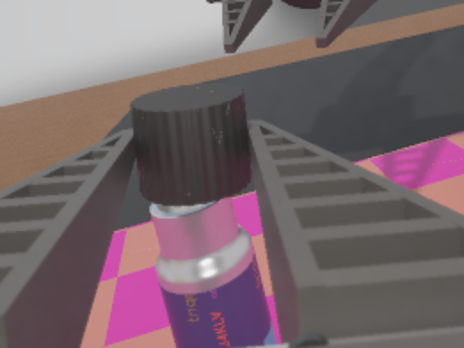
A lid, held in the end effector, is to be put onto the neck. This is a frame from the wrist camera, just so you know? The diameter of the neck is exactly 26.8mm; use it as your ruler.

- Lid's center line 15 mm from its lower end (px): [191, 133]
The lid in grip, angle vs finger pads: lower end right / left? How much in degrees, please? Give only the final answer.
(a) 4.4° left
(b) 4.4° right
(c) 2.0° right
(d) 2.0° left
c
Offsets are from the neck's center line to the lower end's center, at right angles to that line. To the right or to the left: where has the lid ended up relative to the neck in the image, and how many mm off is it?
To the right, 3 mm
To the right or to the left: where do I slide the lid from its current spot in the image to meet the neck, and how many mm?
To the left, 3 mm
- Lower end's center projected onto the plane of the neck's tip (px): [204, 214]
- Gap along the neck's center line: 10 mm
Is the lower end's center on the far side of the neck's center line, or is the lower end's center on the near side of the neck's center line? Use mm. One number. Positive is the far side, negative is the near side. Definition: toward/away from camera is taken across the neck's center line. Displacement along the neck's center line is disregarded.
-17
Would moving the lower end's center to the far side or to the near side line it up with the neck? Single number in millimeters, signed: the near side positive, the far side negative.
-17
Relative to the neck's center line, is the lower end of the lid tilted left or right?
Left
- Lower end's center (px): [196, 181]
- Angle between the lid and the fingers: 90.9°
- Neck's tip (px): [189, 196]
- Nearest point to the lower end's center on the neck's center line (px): [181, 166]
